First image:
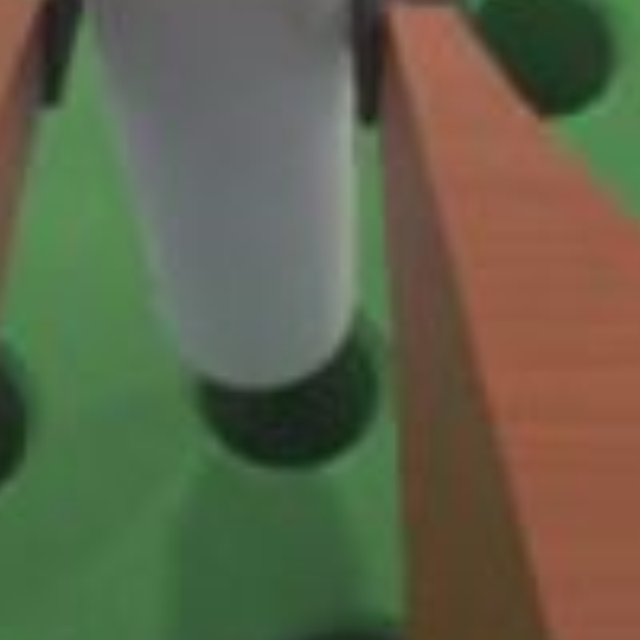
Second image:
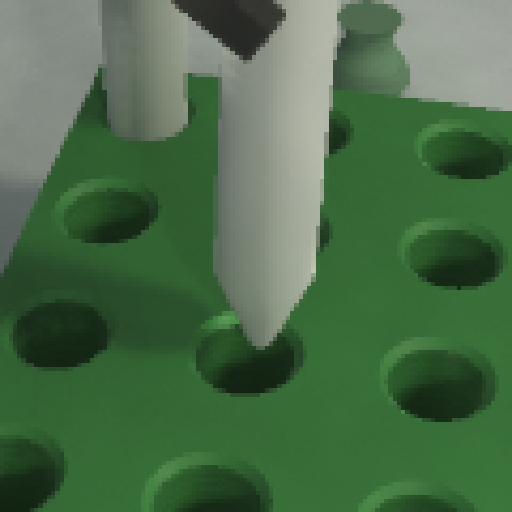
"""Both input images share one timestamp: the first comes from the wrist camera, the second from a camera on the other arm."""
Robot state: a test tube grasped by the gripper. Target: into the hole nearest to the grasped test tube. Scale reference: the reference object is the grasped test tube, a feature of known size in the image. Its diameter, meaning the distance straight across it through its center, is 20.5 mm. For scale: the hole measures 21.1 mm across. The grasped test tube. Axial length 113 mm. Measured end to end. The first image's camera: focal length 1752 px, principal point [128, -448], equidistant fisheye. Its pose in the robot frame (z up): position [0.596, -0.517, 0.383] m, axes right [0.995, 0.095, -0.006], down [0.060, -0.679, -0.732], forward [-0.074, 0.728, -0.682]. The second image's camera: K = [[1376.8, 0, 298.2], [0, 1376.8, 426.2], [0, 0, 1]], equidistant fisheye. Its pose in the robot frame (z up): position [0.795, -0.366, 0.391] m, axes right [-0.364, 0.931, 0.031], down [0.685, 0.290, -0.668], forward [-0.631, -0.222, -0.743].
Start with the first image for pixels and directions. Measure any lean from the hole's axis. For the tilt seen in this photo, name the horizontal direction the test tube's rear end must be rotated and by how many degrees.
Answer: Right, 6°
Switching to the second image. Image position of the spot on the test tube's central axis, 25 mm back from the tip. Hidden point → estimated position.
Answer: [265, 241]
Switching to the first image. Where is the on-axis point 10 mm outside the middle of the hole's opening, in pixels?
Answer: [296, 351]
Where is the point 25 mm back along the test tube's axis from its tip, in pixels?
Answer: [254, 275]
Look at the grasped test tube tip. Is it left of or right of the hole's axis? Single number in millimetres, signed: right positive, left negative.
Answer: -3.4
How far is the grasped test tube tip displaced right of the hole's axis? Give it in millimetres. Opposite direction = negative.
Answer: -3.4
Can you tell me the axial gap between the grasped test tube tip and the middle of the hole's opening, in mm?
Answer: 1.7
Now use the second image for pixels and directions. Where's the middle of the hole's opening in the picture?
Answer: [245, 352]
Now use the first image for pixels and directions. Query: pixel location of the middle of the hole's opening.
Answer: [290, 381]
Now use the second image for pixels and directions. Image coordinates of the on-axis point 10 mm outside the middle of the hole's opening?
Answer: [245, 317]
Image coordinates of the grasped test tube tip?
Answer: [259, 339]
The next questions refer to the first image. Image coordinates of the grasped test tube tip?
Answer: [264, 359]
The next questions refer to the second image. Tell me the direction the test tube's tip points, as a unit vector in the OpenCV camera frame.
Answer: [-0.07, 0.74, 0.67]
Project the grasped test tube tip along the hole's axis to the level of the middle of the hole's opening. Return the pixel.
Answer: [259, 345]
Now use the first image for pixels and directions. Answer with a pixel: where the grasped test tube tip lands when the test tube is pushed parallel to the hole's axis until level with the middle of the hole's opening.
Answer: [263, 364]
